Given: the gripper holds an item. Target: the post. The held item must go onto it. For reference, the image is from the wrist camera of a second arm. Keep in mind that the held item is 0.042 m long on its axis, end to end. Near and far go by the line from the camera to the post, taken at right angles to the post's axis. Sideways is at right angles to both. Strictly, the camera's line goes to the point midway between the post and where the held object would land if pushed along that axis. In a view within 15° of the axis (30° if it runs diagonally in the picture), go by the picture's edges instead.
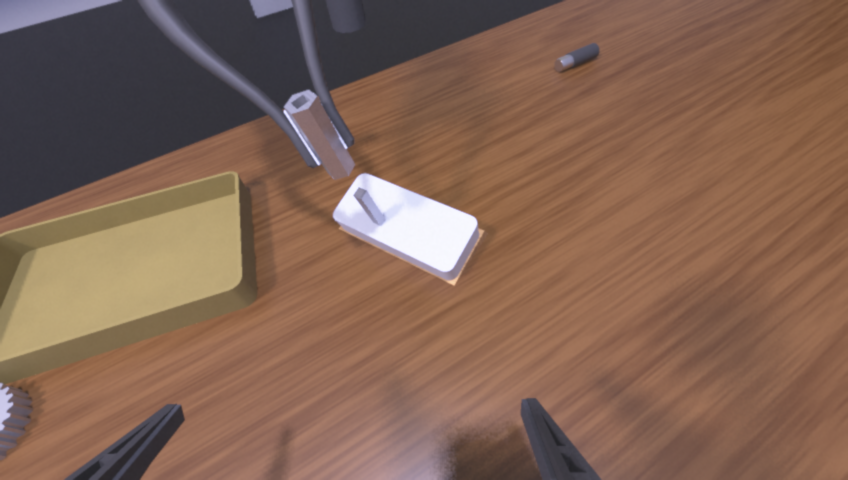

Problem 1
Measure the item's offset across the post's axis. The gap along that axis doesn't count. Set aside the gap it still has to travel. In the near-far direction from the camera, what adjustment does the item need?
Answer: Move it farther from the camera.
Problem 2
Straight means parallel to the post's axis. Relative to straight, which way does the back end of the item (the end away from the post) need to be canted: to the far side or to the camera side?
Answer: Camera side
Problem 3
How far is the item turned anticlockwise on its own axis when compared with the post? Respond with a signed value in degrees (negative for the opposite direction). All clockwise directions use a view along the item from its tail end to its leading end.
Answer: -18
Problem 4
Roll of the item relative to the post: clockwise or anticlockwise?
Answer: Clockwise
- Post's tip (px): (359, 192)
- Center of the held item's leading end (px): (341, 169)
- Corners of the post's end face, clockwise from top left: (358, 187), (365, 190), (360, 197), (353, 194)
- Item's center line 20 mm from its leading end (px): (323, 140)
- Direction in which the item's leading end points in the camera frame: [0.24, 0.52, 0.82]
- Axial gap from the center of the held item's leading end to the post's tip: 27.4 mm
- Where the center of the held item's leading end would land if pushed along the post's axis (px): (361, 196)
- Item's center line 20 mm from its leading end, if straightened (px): (323, 144)
